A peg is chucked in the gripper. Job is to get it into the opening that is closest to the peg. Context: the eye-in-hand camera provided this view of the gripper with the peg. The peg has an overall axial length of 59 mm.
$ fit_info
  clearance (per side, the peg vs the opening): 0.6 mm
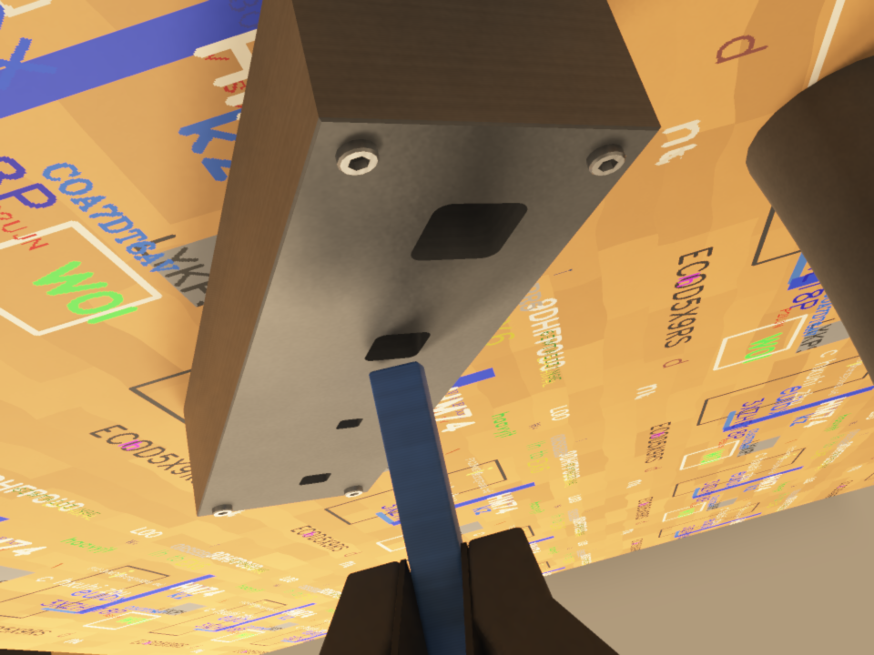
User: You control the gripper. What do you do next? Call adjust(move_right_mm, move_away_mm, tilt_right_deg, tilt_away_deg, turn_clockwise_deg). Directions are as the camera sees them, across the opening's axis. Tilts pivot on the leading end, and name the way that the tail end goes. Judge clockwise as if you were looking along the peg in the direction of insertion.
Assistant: adjust(1.0, -2.5, 1, -15, 29)
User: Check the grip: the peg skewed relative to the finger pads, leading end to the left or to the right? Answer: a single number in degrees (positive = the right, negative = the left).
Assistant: 3
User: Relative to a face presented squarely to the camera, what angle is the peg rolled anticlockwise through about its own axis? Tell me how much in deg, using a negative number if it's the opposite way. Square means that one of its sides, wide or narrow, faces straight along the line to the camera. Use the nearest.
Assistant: 8
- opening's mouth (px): (397, 346)
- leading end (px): (396, 368)
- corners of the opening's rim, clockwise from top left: (377, 335), (433, 331), (415, 357), (362, 361)
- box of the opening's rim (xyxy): [362, 331, 433, 361]
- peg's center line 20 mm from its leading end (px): (421, 482)
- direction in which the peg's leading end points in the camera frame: [-0.22, -0.96, 0.16]
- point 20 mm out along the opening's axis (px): (423, 456)
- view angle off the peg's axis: 83 deg
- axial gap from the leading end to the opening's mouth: 3 mm
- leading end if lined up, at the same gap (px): (400, 362)
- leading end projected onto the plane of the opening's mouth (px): (392, 353)
